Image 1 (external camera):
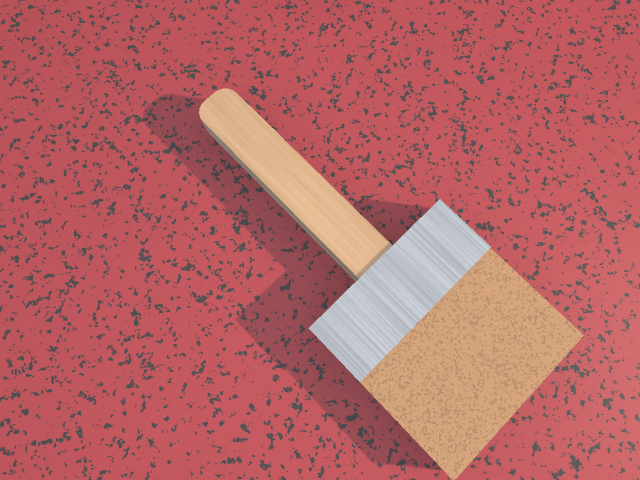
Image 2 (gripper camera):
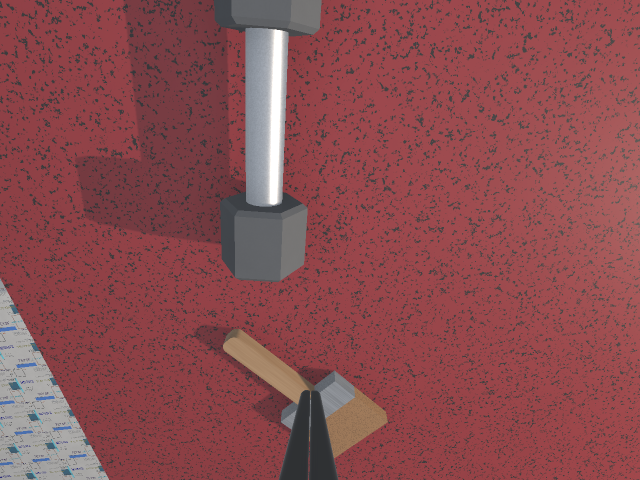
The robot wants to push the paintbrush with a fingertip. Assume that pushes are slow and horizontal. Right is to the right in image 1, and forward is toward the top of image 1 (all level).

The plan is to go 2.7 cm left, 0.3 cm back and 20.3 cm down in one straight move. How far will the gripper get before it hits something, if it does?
About 13.9 cm
